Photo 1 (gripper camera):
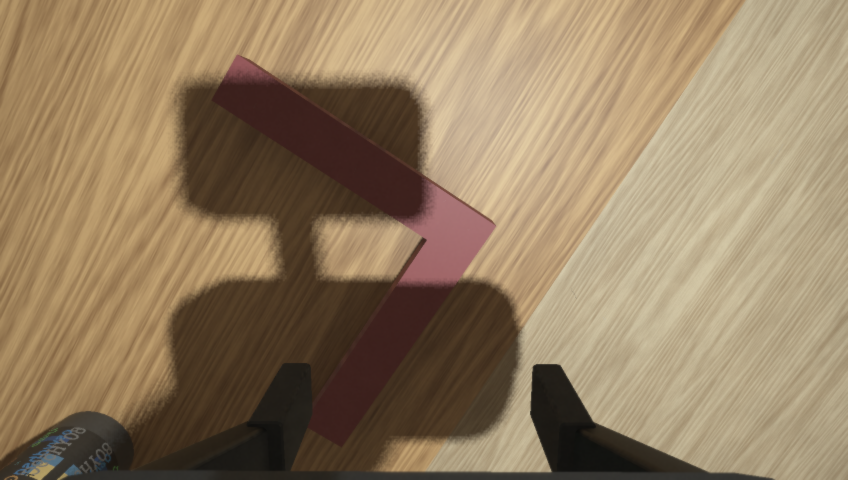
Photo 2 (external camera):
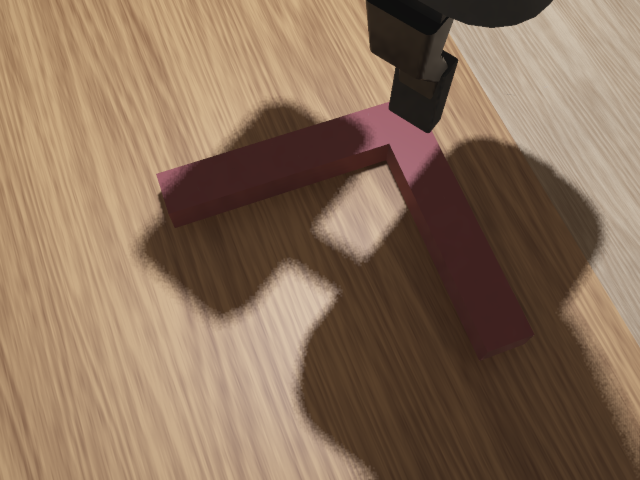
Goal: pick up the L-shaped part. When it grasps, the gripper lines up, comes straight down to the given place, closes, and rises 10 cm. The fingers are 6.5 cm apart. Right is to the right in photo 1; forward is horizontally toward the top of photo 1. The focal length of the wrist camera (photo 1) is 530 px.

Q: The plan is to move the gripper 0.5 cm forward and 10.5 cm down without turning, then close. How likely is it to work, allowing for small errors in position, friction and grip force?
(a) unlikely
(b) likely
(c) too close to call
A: b
